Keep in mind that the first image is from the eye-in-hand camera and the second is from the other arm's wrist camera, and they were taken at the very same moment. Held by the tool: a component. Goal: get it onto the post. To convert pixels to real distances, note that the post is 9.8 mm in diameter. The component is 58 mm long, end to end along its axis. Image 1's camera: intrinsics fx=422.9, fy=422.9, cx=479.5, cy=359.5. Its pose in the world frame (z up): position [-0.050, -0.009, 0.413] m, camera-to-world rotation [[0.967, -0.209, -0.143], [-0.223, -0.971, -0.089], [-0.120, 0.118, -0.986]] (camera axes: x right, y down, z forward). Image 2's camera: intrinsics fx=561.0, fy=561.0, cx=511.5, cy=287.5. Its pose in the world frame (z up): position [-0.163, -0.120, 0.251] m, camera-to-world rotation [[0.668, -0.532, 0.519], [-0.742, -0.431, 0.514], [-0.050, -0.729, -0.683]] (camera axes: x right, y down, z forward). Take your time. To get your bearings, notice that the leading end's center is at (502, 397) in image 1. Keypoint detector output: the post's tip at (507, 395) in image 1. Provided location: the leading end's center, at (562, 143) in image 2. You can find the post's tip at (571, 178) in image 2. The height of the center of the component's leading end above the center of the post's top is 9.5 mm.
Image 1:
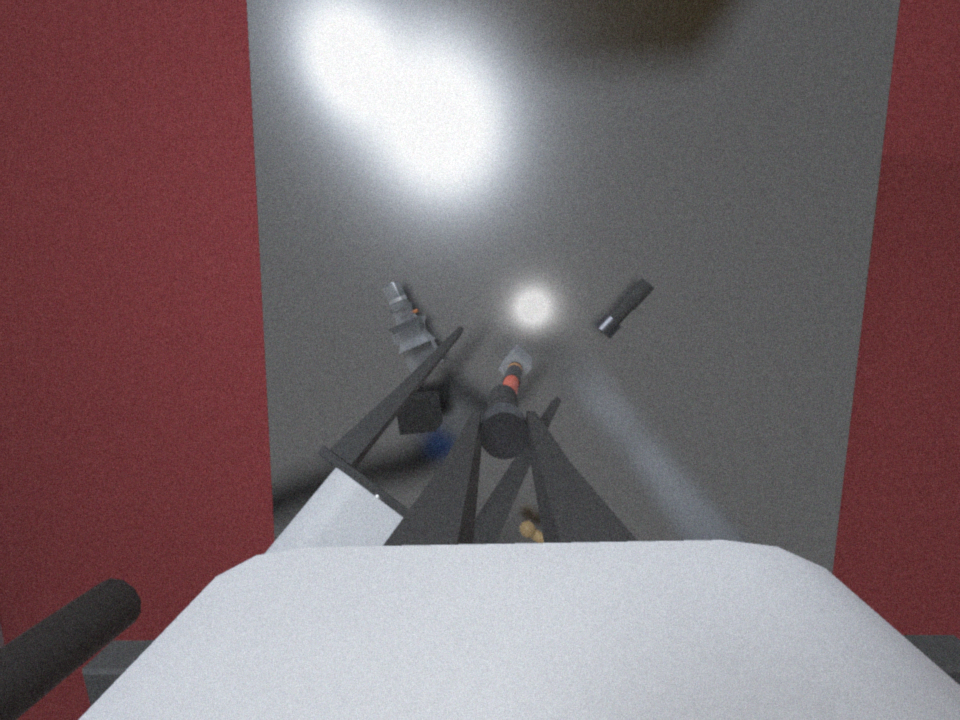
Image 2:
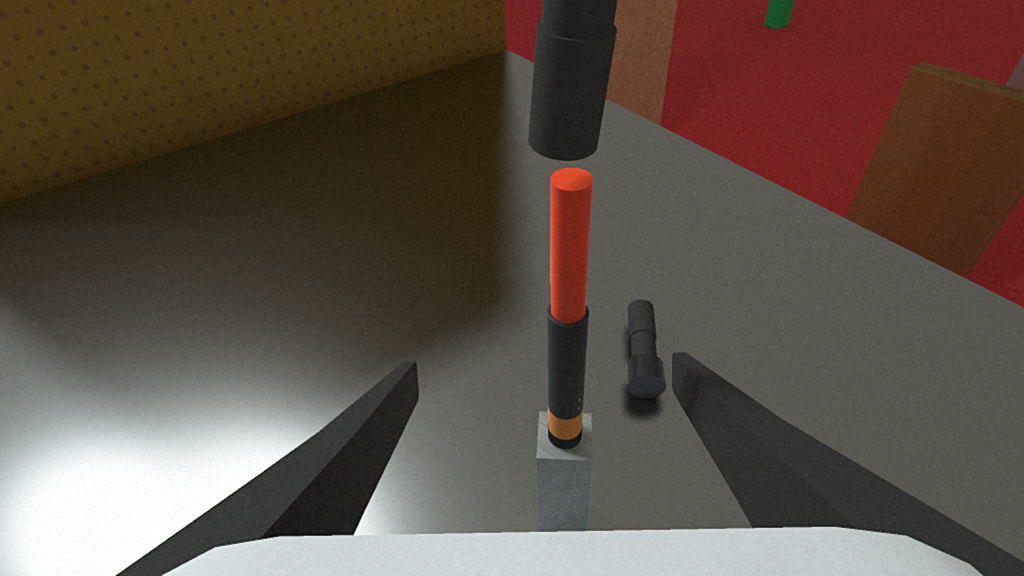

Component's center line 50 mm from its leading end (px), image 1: (503, 429)
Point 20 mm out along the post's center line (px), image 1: (505, 403)
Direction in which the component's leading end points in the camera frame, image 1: [0.04, -0.18, 0.98]
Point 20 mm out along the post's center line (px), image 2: (573, 95)
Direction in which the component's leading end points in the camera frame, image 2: [-0.05, 0.73, 0.69]
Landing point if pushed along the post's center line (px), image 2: (562, 180)
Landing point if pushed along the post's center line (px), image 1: (503, 394)
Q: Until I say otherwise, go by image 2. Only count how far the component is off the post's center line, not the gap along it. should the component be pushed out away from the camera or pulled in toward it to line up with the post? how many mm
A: pushed out away from the camera, 0.8 mm
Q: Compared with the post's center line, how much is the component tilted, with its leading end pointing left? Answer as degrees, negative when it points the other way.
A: +6
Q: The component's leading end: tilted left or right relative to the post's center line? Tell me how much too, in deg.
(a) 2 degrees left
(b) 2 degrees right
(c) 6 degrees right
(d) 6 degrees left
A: d
